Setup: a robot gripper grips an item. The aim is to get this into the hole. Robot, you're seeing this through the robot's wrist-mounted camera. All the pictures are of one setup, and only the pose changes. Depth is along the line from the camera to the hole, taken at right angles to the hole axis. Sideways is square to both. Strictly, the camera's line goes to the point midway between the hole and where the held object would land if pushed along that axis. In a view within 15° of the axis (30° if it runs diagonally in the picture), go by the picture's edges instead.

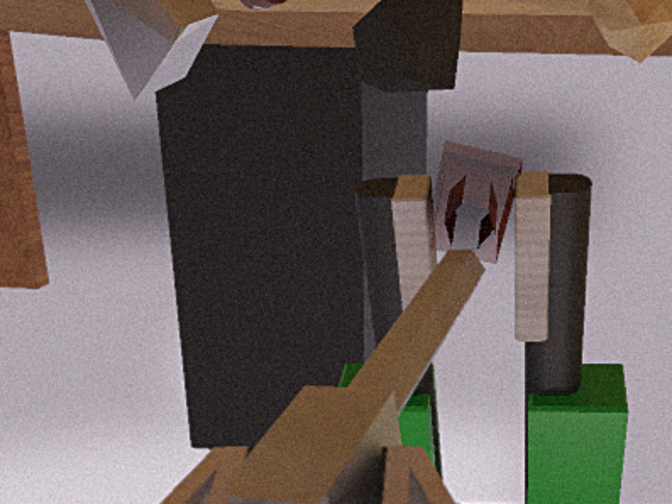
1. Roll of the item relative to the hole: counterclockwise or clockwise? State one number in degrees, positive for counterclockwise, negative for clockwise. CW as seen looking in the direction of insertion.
19

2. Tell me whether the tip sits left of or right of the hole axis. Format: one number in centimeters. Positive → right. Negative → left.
0.0

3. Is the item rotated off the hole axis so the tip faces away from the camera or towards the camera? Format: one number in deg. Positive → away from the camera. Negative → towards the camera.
2

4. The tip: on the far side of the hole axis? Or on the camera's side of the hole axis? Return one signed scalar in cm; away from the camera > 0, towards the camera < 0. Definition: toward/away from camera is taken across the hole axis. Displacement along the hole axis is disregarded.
0.3

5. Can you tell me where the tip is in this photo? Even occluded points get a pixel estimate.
(462, 268)

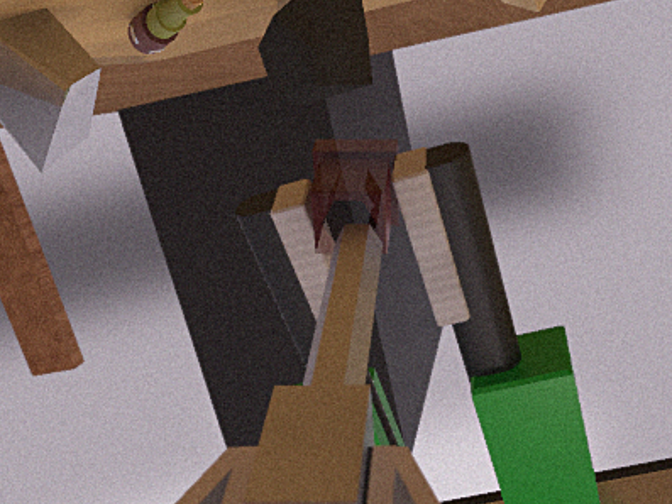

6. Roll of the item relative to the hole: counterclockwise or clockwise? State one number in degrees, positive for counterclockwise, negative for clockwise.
1

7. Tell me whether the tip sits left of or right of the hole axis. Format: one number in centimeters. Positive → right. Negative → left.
0.2

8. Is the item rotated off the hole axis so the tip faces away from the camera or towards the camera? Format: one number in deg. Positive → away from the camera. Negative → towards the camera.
0

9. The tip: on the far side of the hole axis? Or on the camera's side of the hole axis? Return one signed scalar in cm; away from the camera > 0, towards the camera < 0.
0.2

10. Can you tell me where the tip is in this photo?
(358, 243)

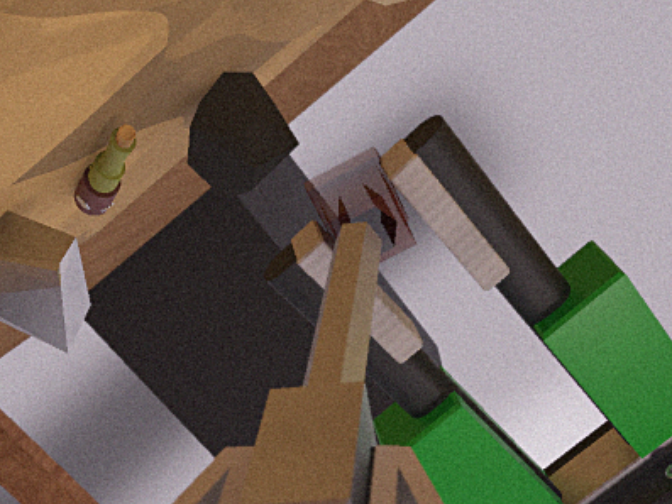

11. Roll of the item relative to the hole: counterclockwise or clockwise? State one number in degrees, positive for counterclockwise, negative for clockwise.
-17

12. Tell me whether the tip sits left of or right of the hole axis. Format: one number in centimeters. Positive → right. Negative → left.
-0.3

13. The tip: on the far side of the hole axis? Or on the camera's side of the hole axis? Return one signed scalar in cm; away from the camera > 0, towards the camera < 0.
-0.2

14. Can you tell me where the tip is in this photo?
(358, 241)

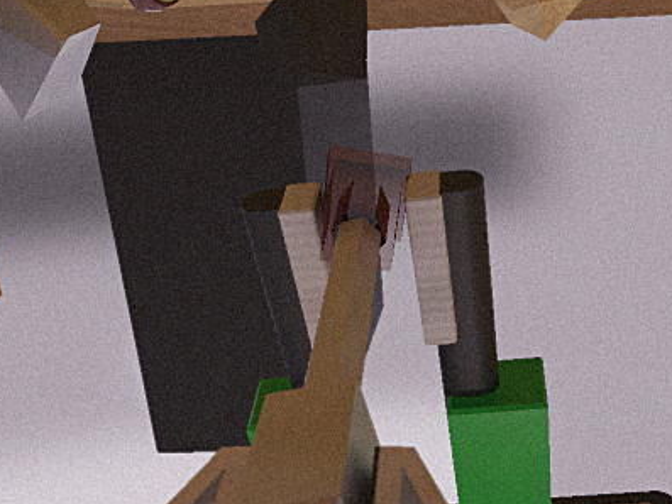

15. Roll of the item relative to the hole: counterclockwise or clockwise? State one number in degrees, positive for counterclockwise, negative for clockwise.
22

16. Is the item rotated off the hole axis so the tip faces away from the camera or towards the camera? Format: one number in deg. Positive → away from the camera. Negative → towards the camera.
0

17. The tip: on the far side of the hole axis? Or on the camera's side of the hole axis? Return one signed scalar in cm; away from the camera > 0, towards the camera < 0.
-0.1

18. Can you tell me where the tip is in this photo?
(358, 238)

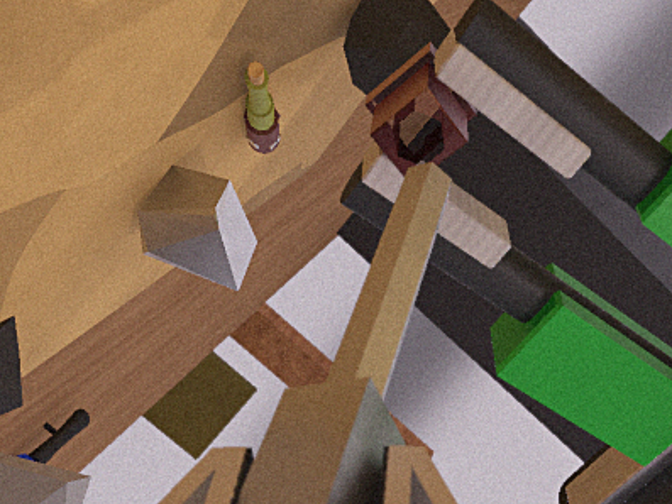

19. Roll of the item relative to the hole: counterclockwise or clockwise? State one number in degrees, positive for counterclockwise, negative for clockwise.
-19

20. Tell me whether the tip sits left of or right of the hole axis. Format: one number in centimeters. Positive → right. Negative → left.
0.2

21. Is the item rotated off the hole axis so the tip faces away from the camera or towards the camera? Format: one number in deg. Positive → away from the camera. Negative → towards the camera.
-11

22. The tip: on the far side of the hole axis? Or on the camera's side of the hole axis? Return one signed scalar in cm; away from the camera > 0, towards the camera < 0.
0.3

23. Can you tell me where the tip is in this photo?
(428, 183)

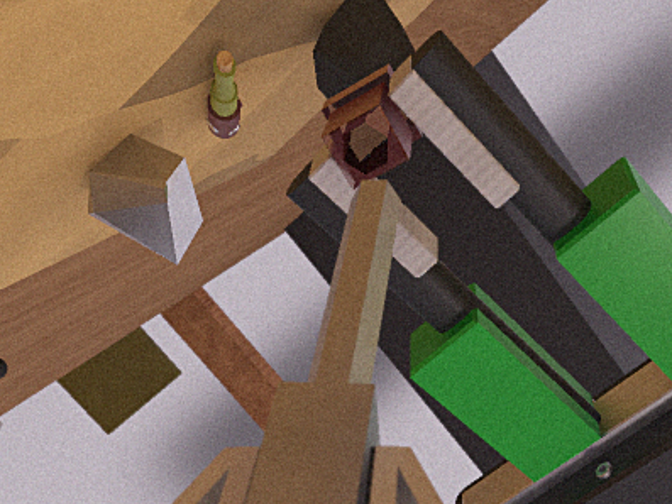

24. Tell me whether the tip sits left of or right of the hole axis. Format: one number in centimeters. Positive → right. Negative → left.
0.4

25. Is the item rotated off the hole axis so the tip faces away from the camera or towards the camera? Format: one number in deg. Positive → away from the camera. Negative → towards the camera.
-9

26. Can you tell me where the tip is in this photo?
(376, 199)

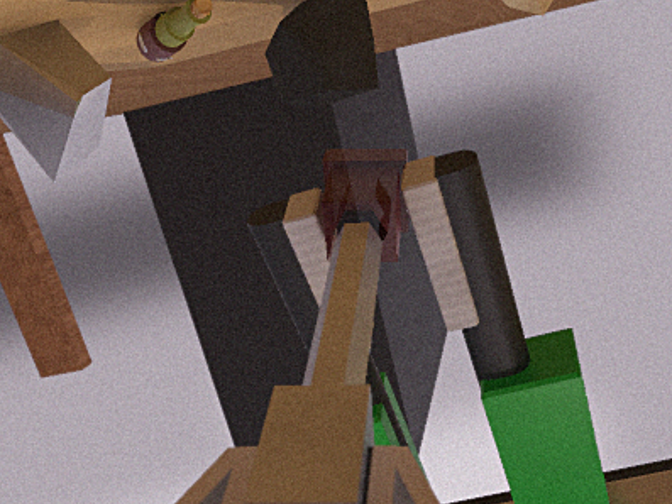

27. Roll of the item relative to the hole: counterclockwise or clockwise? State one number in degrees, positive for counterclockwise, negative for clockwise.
0

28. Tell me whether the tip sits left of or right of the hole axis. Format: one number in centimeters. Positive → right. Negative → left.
0.0

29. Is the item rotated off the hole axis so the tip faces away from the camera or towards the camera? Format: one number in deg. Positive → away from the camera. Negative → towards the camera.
0

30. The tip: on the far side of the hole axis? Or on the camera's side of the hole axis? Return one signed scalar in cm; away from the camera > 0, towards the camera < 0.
0.0

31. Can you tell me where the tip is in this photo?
(358, 241)

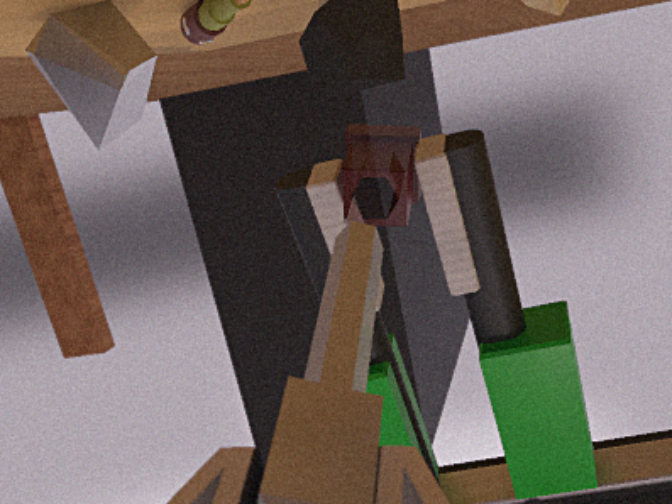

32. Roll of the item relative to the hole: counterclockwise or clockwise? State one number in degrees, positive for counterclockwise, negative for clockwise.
-13

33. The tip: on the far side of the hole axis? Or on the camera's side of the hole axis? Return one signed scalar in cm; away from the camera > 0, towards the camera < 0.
-0.2

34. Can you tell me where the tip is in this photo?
(359, 241)
